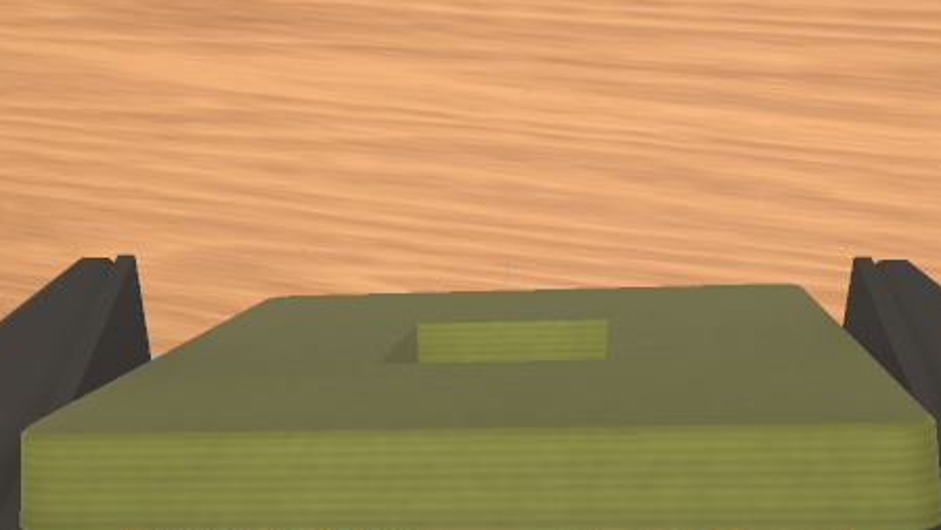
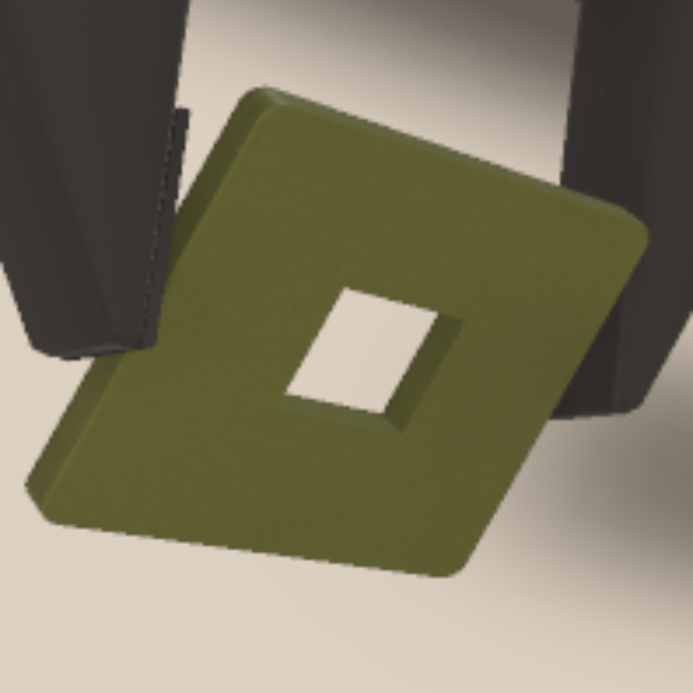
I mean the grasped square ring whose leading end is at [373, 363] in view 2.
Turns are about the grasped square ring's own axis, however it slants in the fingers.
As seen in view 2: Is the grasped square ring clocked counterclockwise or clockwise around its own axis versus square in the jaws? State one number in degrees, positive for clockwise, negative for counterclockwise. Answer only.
6
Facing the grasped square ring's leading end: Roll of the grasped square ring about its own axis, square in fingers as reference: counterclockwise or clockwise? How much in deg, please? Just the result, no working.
6° clockwise
